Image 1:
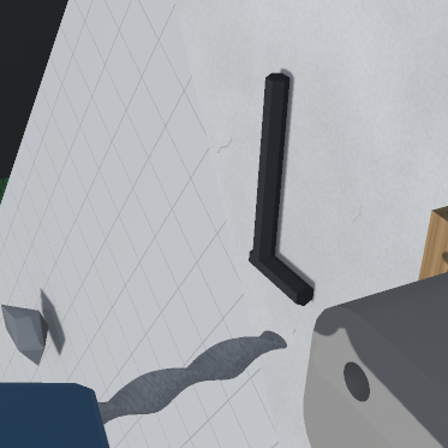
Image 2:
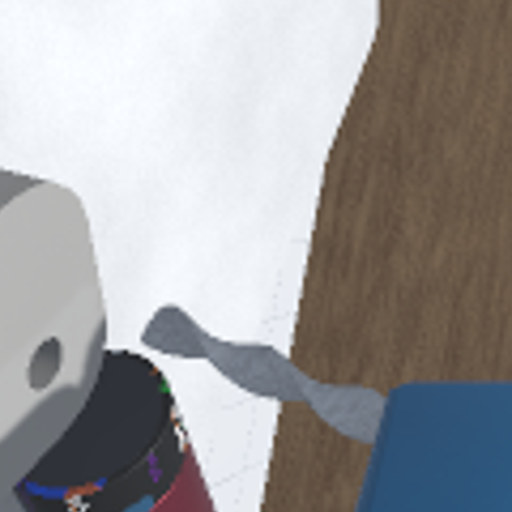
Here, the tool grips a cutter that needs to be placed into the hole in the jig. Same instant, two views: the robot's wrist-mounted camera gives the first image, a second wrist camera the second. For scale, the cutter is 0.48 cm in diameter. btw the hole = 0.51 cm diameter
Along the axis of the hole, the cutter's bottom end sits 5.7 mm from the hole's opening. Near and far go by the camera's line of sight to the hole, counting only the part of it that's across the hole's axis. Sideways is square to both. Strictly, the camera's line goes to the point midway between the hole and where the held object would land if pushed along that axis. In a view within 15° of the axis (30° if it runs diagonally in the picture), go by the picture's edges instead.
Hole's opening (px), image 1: (356, 381)
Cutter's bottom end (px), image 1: (274, 339)
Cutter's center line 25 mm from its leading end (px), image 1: (118, 407)
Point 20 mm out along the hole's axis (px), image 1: (220, 427)
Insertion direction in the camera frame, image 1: [0.92, -0.19, 0.34]
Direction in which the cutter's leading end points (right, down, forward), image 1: [0.86, -0.24, 0.45]
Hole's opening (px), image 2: (45, 364)
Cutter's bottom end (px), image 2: (155, 323)
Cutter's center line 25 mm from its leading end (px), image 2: (358, 411)
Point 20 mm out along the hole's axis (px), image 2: (222, 419)
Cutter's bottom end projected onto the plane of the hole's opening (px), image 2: (109, 309)
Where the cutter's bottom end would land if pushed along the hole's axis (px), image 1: (310, 328)

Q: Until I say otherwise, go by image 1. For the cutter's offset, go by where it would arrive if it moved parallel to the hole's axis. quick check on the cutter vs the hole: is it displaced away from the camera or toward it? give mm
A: away from the camera, 6.0 mm

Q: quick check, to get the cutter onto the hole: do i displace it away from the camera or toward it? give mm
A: toward the camera, 6.0 mm

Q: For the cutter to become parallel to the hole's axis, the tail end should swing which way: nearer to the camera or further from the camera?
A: Further

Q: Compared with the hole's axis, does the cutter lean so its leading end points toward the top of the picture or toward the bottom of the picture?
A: Up

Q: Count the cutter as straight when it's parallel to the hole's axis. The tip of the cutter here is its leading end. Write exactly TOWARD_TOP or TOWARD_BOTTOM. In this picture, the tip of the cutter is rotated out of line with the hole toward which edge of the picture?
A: TOWARD_TOP

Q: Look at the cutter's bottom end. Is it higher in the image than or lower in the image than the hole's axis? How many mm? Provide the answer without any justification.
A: Higher, 8.0 mm

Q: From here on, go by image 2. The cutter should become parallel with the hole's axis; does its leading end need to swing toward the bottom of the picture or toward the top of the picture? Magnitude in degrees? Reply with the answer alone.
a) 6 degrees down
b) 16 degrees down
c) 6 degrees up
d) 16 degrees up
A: a

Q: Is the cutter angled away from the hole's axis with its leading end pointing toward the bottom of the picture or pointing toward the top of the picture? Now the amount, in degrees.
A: Up, 6 degrees
